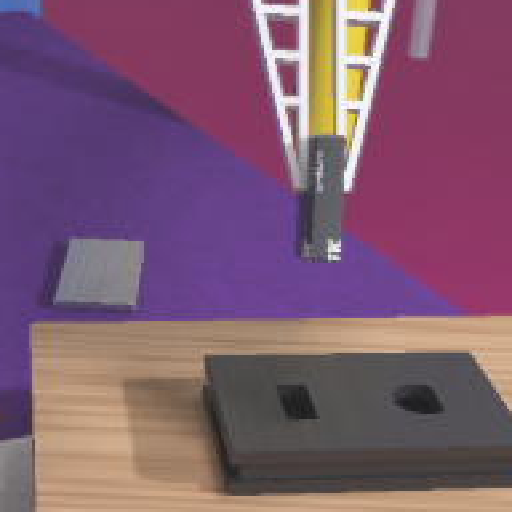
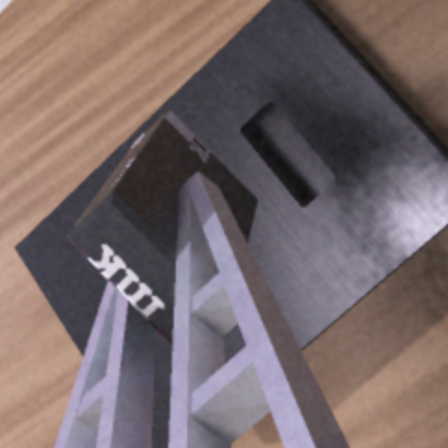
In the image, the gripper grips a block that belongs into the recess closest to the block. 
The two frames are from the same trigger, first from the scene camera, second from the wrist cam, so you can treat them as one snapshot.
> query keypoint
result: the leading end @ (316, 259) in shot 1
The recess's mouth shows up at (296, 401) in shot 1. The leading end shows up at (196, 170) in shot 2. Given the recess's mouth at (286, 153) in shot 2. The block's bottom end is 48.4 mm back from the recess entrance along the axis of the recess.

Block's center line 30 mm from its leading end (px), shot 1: (321, 156)
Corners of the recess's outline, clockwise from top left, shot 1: (274, 384), (304, 384), (319, 419), (287, 420)
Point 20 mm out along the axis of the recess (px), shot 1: (302, 345)
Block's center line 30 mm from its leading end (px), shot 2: (157, 255)
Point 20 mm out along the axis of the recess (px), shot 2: (256, 157)
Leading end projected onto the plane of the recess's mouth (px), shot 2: (282, 159)
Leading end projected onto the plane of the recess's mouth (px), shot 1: (300, 401)
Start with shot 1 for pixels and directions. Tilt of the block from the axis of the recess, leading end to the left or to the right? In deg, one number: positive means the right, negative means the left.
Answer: 3.1
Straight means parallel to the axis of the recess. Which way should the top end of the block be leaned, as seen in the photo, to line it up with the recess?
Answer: Right
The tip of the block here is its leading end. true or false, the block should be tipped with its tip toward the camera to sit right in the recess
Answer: false
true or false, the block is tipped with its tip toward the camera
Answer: true
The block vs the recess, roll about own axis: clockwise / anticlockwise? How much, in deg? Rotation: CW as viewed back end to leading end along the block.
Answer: 0.0 deg
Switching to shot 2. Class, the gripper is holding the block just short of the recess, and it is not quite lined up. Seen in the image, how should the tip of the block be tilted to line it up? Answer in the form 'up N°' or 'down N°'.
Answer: down 18.6°
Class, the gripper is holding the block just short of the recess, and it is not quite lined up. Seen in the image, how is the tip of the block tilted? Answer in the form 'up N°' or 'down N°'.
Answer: up 18.6°
